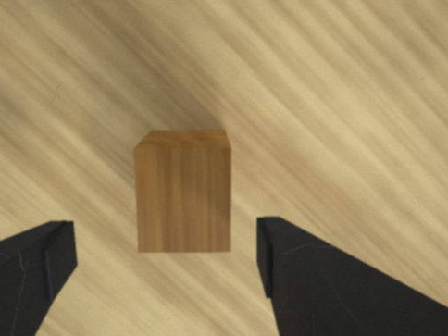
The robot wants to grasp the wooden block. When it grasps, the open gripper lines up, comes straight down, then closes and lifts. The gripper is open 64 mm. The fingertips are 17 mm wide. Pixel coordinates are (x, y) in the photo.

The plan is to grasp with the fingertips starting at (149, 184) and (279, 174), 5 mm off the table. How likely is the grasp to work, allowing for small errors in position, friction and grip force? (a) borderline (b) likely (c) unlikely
a
